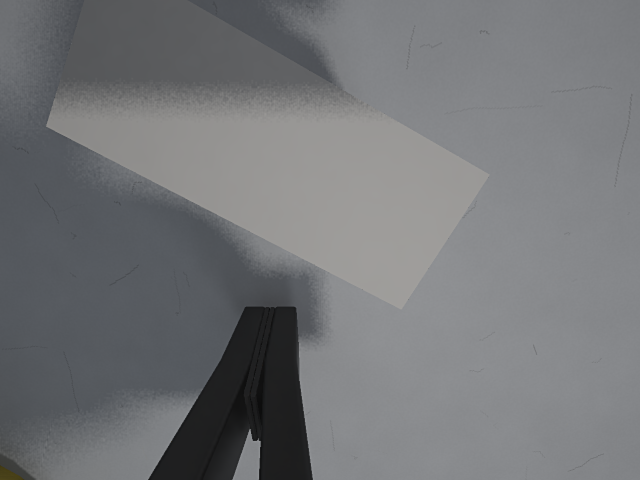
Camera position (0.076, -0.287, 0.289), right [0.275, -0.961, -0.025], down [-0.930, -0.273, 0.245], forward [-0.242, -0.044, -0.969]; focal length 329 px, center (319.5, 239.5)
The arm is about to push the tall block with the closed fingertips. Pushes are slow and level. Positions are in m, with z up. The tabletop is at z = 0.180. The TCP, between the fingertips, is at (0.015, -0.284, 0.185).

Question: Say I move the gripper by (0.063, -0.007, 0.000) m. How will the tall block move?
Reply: It slides, and turns counterclockwise by about 45° (seen from above).
